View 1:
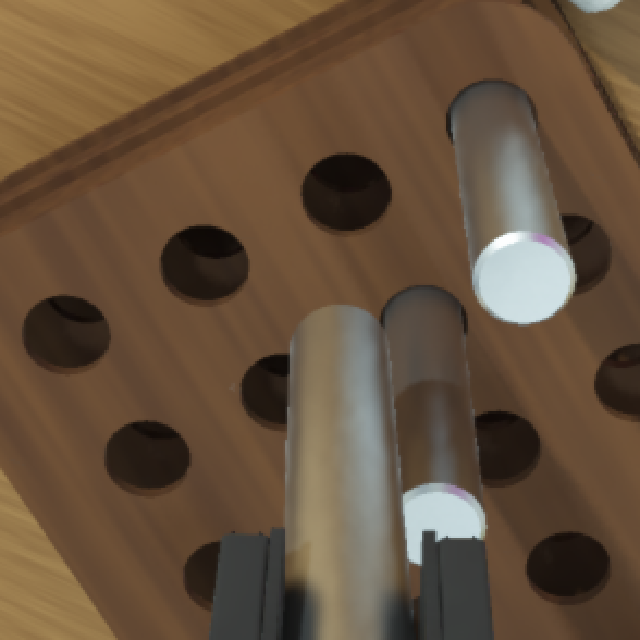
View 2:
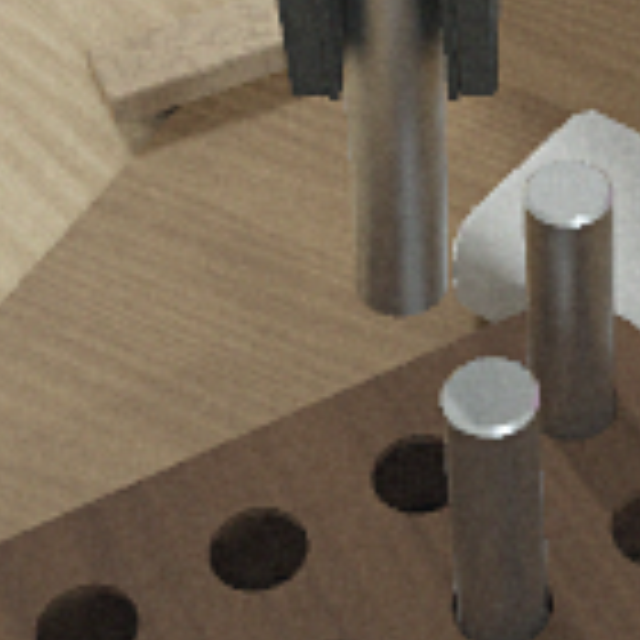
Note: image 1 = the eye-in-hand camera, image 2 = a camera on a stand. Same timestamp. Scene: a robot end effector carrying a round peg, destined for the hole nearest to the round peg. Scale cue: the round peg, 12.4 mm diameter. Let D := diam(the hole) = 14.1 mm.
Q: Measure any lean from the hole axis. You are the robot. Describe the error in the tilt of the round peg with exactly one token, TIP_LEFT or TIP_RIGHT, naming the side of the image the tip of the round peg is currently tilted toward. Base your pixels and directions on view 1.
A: TIP_LEFT
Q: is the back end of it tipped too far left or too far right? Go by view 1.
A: right
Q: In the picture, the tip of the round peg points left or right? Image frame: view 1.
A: left
